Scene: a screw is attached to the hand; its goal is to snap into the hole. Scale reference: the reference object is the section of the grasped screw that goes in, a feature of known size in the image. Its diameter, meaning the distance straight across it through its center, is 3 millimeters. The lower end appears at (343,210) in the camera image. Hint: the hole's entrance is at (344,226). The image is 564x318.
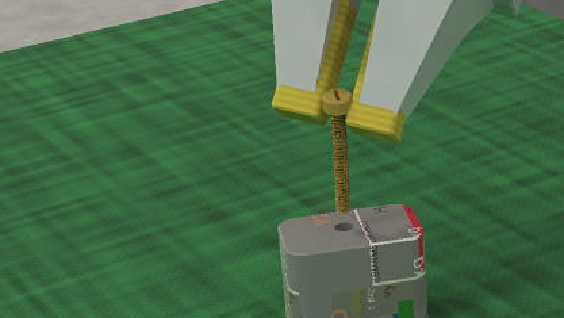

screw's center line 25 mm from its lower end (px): (337,105)

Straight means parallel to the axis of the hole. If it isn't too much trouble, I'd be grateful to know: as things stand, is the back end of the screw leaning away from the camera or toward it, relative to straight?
Toward

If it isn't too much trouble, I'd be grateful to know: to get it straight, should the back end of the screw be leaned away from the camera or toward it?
Away
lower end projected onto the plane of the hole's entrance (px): (344,229)
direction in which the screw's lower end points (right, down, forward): [-0.01, 0.78, 0.62]
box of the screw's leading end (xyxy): [336, 205, 350, 214]
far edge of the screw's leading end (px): (343,205)

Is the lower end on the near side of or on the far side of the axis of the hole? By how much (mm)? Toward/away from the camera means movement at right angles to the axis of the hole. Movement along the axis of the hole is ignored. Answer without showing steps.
near side, 1 mm
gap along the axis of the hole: 4 mm
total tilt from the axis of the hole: 11°
